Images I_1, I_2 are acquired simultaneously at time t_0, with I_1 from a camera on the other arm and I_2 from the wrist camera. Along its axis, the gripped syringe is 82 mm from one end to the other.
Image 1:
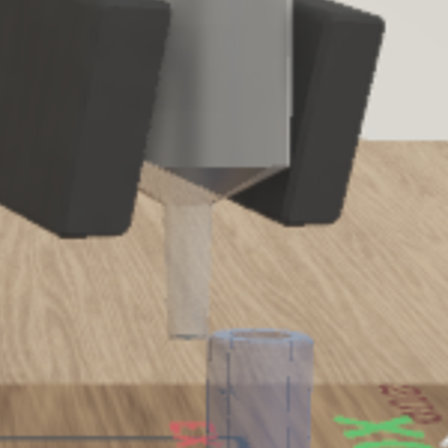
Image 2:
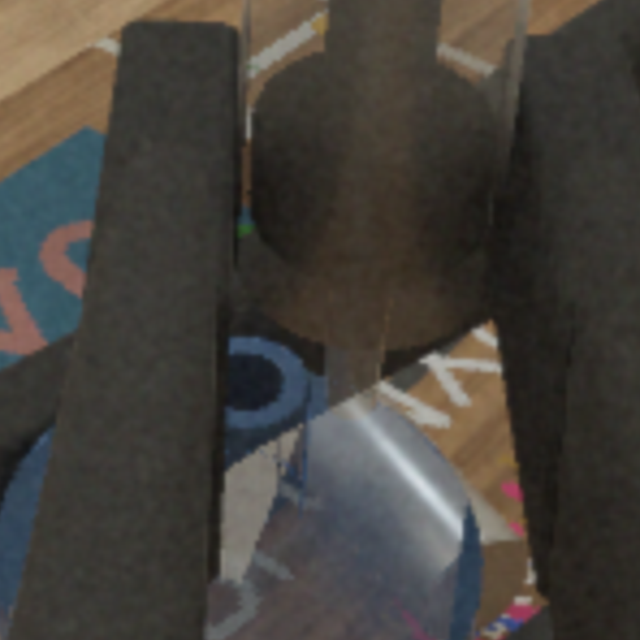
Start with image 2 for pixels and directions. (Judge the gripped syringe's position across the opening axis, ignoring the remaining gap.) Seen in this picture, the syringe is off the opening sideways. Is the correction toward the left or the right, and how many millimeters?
Toward the left, 7 mm

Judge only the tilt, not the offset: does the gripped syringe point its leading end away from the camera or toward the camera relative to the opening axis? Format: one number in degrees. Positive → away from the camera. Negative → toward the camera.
1
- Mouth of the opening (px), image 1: (260, 334)
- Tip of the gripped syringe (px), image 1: (187, 337)
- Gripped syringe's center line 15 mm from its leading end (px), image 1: (188, 143)
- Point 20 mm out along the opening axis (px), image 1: (266, 81)
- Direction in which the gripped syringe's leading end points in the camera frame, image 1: [0.00, 0.99, 0.15]
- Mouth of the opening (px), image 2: (245, 381)
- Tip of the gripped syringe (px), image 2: (350, 401)
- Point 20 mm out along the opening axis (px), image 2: (256, 146)
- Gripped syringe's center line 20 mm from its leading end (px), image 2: (370, 171)
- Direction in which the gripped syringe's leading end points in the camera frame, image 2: [-0.02, 0.79, 0.61]
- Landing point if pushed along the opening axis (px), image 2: (350, 403)
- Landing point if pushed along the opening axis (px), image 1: (187, 339)
